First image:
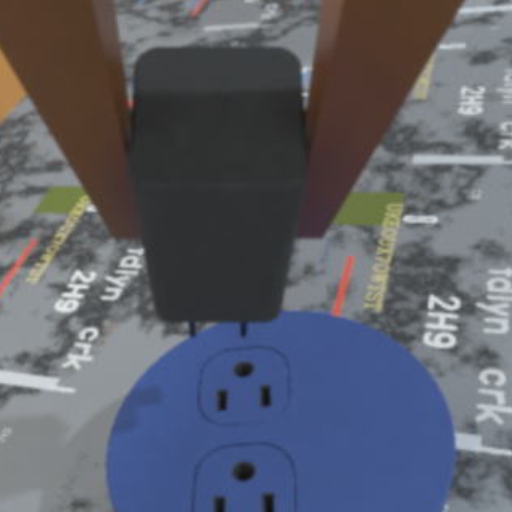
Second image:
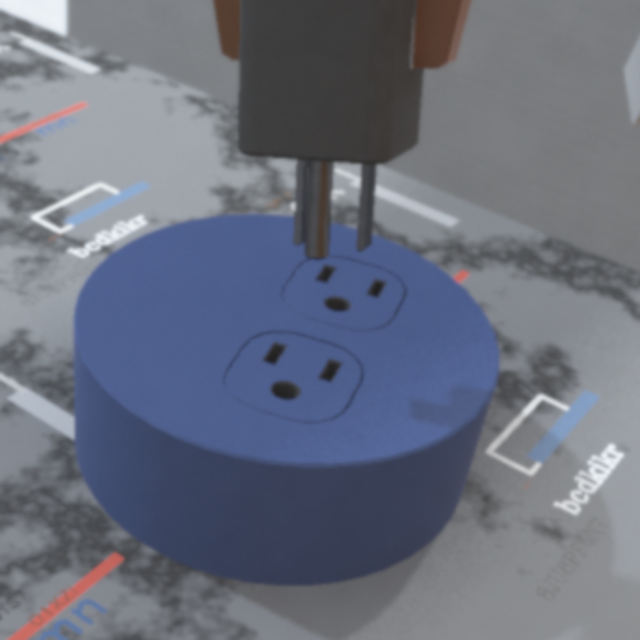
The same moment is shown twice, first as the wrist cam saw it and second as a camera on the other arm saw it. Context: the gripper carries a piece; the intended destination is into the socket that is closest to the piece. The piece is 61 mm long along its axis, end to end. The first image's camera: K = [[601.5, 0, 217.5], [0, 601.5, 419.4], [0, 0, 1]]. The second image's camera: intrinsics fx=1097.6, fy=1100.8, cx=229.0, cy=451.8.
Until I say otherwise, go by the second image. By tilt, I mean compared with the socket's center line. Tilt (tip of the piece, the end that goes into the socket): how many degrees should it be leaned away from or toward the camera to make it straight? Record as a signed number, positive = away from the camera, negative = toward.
17.9°
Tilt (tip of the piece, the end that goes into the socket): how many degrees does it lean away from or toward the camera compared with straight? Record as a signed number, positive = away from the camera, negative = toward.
-17.9°
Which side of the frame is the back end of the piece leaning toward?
Left
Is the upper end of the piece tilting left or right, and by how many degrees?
Left, 6.2 degrees
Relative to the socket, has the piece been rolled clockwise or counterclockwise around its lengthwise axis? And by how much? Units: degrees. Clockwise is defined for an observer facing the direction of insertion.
0.0°
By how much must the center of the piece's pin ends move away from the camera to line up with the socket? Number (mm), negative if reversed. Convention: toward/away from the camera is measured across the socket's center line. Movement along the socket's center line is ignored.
0.6
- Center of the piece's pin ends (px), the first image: [218, 309]
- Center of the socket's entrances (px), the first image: [243, 384]
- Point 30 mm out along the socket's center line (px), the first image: [226, 310]
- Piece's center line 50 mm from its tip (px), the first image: [218, 163]
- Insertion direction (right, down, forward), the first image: [0.18, 0.58, 0.79]
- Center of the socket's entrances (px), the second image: [294, 374]
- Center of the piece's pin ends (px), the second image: [325, 251]
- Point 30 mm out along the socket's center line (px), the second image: [314, 251]
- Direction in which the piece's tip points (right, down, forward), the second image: [-0.02, 0.92, 0.39]
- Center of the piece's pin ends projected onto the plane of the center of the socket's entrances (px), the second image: [304, 377]
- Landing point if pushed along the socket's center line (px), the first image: [236, 384]
